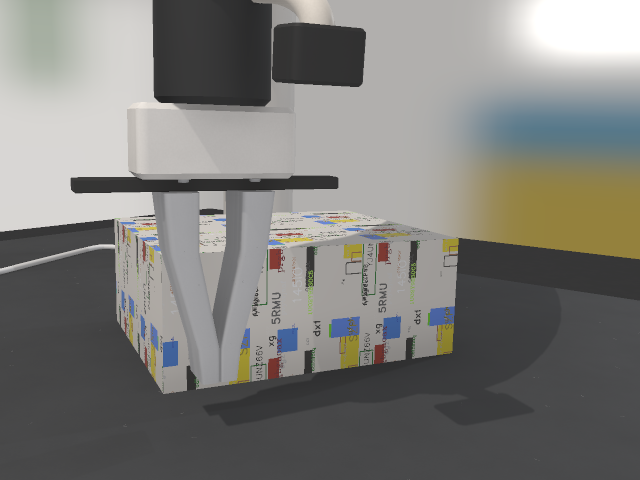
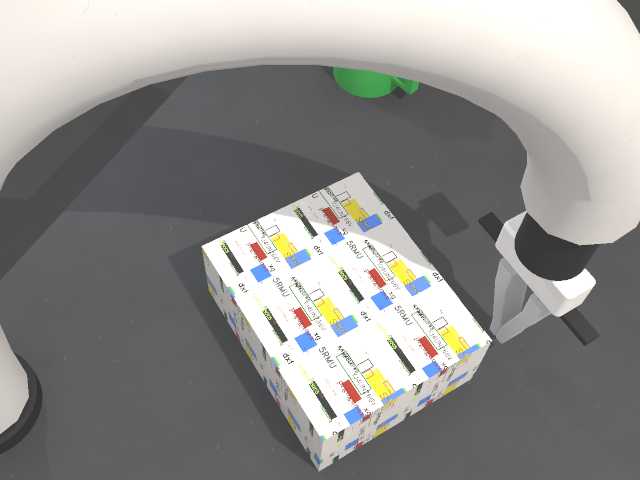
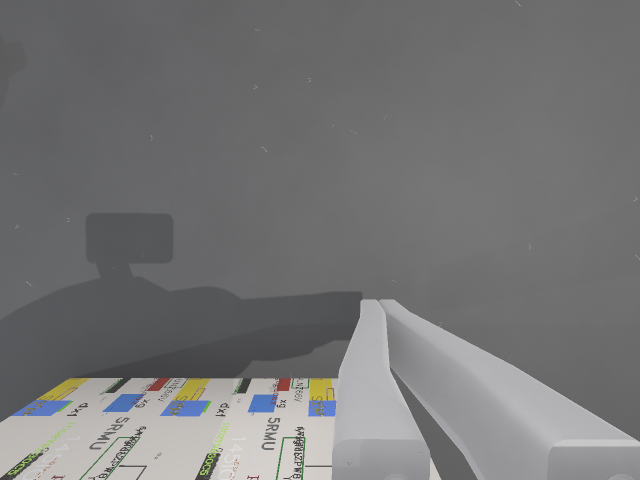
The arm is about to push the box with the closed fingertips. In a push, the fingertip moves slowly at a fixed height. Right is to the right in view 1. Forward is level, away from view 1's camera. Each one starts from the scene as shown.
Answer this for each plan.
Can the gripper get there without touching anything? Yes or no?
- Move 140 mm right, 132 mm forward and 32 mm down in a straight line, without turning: No
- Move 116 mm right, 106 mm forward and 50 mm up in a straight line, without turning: No
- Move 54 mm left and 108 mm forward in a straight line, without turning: No
